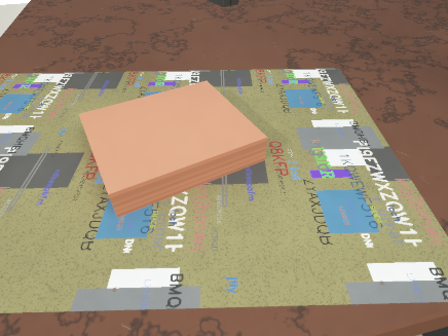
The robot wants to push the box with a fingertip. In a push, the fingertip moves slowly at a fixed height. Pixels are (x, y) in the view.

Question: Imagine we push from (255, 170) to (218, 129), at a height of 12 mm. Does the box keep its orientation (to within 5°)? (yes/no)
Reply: no
